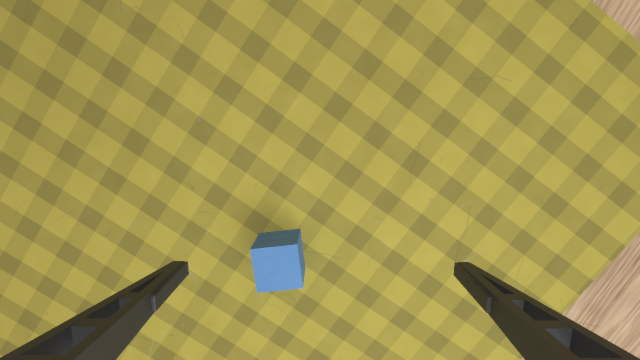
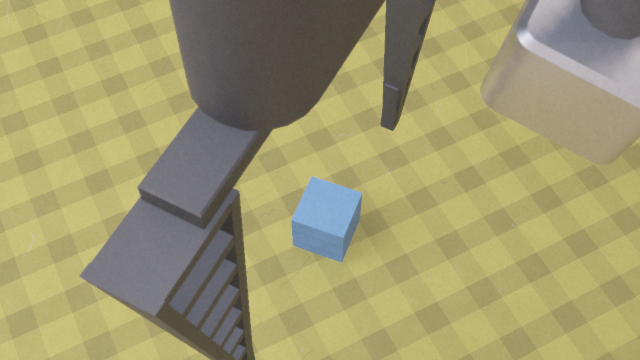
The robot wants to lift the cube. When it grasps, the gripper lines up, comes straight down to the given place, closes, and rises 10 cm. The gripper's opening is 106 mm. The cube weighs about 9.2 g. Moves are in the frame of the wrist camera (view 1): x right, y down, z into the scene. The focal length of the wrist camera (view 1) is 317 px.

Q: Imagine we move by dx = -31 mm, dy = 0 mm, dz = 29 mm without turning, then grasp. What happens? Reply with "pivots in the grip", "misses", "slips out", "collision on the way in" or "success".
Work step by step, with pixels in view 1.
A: Open fingertips: (151, 252) and (366, 252)
Their height above the table: 11 mm
Way in: clear.
The fingers overlap it by 11 mm from their tips.
Width at the pads: 22 mm
Once gripped, the pads press on it about 5° from head-on.
Weight: about 9.2 g
Center of mass: (279, 259), 3 mm horizontally from the middle of where it's gripped
The pads can hold that.
Answer: success

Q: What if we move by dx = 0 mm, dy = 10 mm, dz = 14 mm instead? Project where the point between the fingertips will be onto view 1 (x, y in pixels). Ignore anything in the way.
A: (320, 282)

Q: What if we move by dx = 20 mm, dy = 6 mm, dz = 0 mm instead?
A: (370, 281)

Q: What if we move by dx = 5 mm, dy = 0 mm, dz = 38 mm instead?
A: (330, 247)

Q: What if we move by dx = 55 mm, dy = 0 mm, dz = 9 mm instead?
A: (450, 262)
